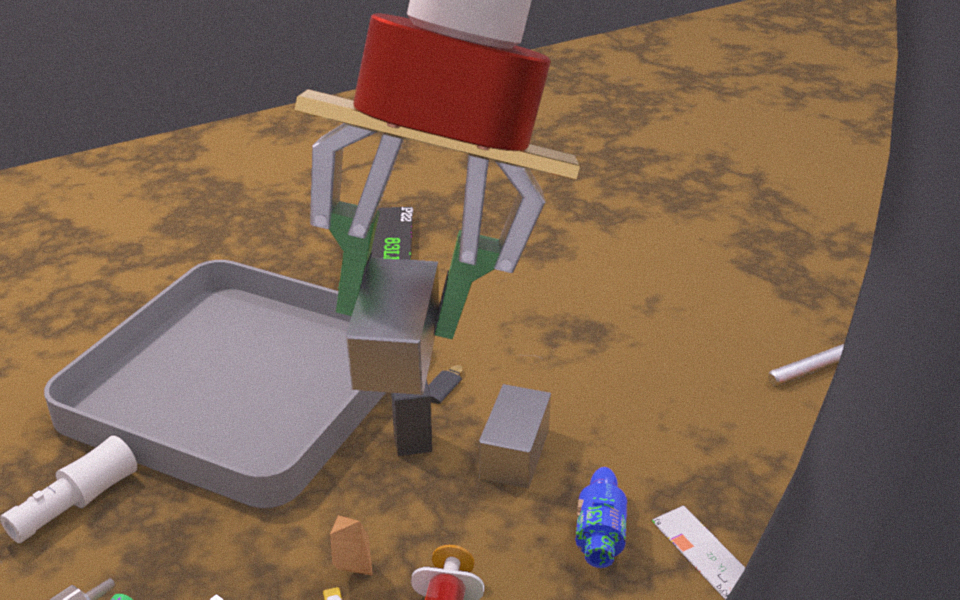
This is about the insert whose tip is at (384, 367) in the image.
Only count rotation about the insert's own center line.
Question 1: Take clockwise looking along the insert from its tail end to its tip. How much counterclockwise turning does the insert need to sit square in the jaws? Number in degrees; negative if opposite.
+13
